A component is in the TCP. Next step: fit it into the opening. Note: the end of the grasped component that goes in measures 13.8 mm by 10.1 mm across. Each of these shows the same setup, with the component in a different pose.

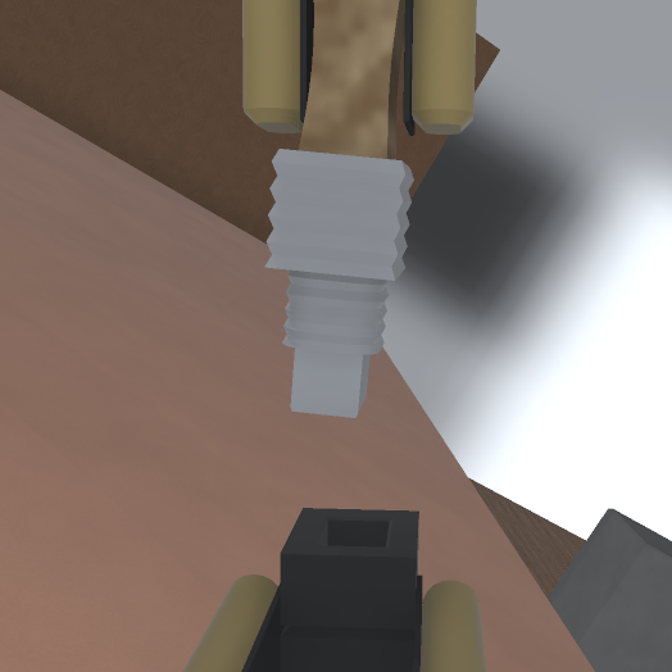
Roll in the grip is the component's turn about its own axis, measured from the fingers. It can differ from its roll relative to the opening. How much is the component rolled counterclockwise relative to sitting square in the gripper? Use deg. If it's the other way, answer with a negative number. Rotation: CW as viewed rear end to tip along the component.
0

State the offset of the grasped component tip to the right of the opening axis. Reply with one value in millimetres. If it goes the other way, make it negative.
-4.1

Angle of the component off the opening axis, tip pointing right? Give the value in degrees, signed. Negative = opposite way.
-4

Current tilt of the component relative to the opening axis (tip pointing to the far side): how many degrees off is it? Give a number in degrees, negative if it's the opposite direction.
3

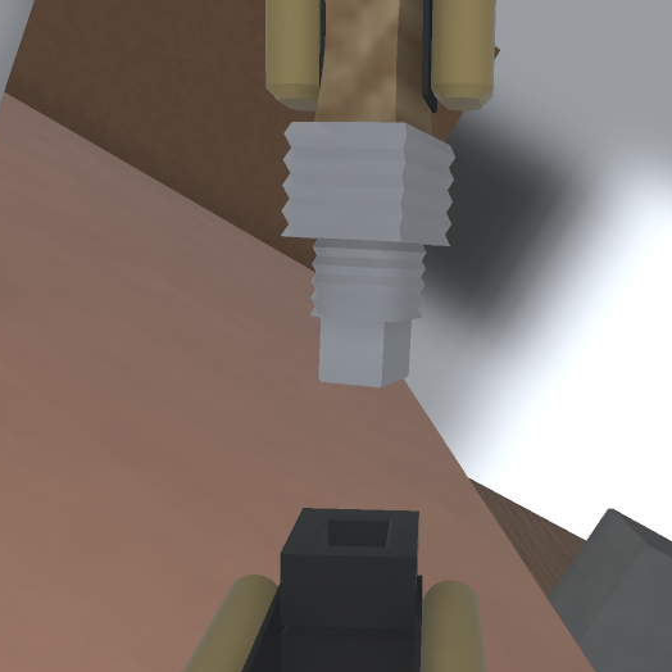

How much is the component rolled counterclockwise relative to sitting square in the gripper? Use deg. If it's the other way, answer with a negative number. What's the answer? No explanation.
-11

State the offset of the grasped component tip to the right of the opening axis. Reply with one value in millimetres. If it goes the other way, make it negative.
1.3

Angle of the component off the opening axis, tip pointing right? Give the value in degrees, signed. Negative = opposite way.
-2

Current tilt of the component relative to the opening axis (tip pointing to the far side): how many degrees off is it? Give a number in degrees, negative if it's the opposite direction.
0

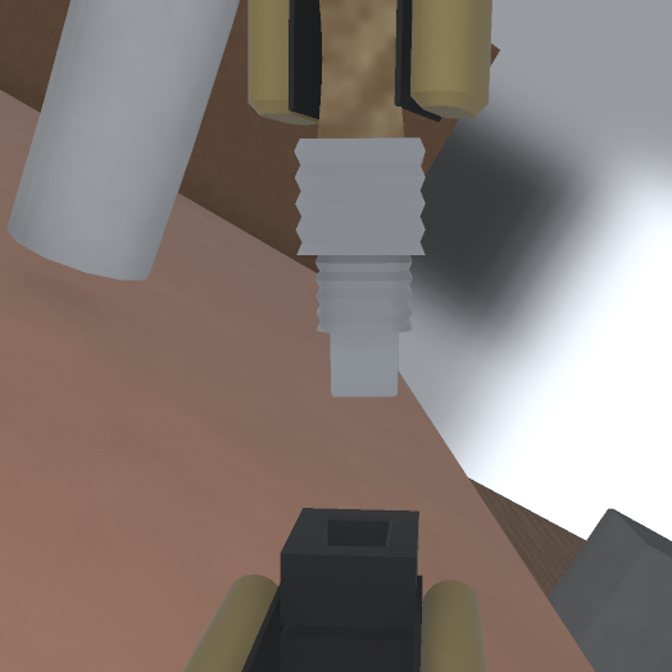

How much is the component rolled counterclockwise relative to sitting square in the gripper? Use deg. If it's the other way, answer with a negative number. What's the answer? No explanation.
23

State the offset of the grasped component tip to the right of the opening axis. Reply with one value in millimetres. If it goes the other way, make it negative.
1.6

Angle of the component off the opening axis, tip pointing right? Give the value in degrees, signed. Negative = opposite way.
1

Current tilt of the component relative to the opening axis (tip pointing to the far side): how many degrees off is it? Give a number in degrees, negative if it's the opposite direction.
1

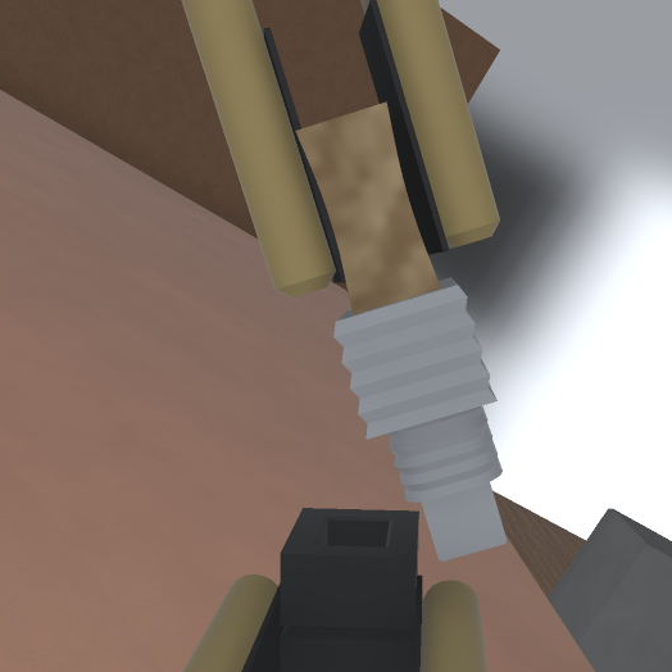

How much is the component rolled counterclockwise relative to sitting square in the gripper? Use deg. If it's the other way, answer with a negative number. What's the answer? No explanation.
-10

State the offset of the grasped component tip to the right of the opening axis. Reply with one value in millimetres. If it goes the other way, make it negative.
18.0

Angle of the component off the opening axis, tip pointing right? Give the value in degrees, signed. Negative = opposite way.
18

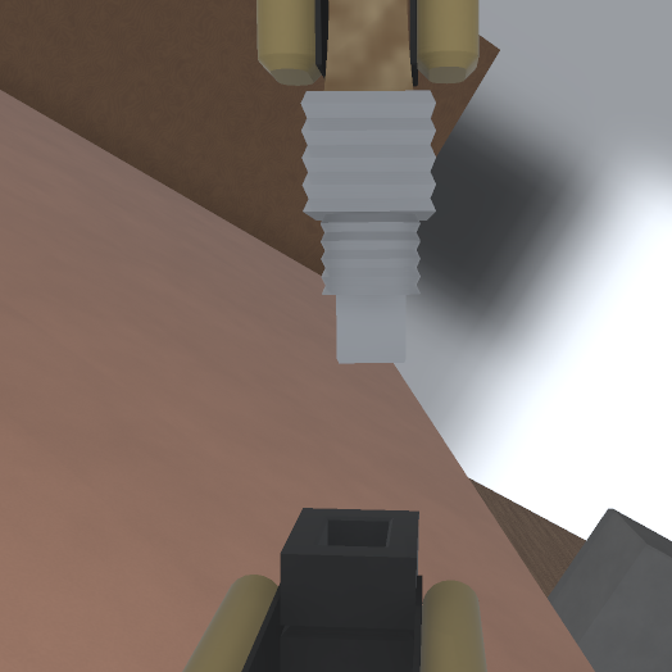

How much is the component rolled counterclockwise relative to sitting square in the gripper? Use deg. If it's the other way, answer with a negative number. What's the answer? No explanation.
3

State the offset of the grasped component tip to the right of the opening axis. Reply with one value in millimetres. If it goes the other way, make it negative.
2.4

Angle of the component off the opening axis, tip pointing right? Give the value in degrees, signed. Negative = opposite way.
1

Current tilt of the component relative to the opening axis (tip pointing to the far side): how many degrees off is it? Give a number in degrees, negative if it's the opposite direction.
-1

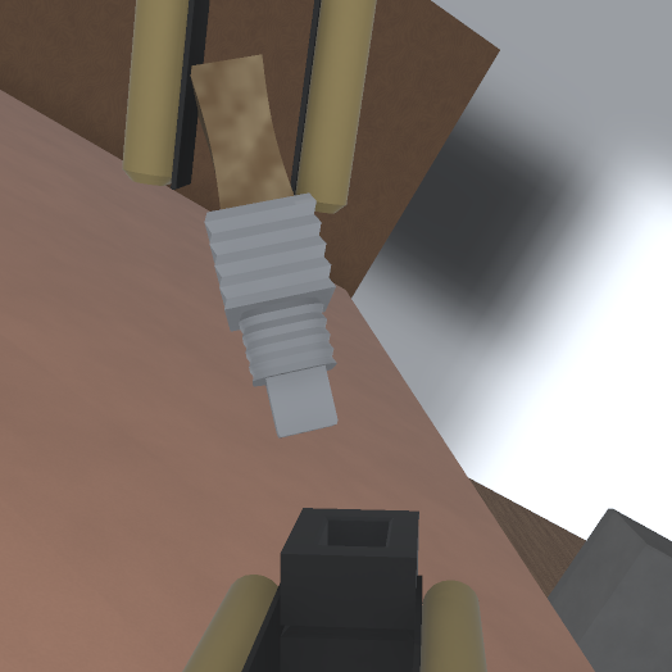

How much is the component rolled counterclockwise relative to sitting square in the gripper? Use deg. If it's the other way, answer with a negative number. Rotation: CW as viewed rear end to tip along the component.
2

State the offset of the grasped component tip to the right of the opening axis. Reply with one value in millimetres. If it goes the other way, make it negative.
-8.0

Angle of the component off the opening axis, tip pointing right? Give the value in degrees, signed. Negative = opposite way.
13

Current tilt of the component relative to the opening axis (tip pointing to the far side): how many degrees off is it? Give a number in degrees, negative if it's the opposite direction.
-12

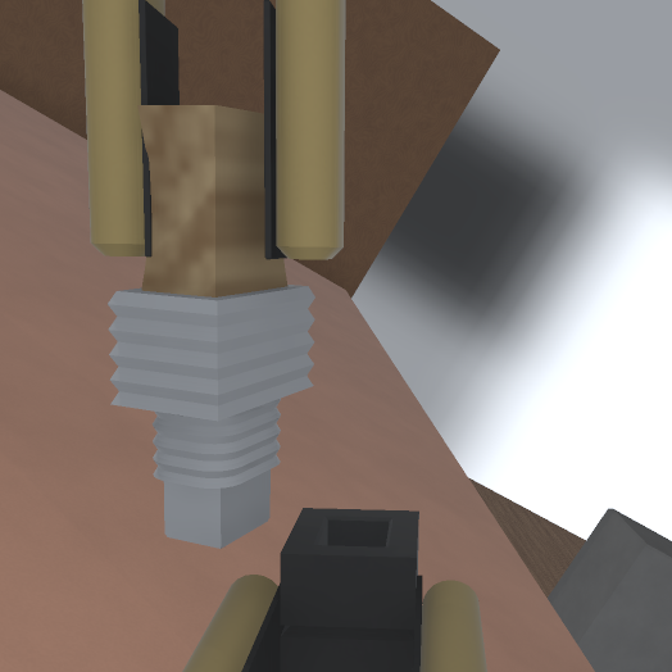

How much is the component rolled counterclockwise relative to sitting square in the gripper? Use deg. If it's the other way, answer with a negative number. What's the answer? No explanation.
-21

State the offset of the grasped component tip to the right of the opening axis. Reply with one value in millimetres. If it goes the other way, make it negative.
-21.3

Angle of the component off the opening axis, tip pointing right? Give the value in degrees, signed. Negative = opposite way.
-1

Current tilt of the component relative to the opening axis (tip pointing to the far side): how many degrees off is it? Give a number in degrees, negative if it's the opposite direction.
3
